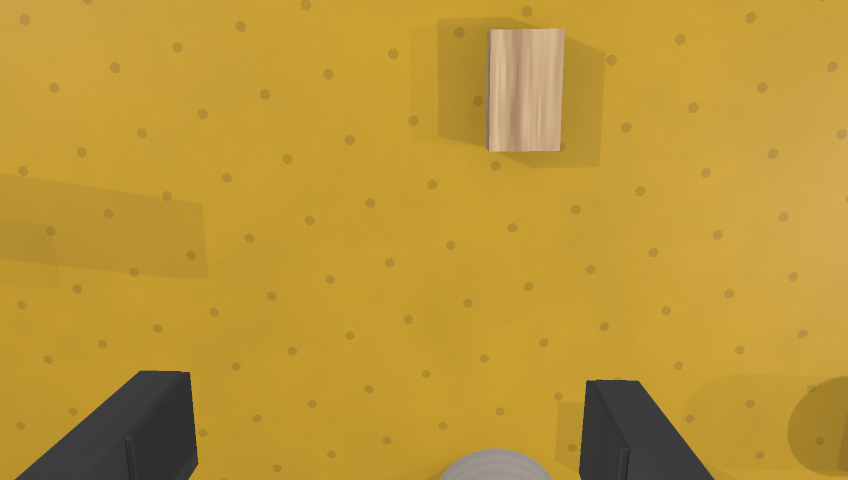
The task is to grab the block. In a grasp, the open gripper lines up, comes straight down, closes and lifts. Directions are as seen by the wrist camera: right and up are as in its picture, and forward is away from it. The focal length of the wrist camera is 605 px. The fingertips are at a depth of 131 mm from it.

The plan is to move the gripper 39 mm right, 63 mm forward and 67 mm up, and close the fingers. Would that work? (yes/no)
no
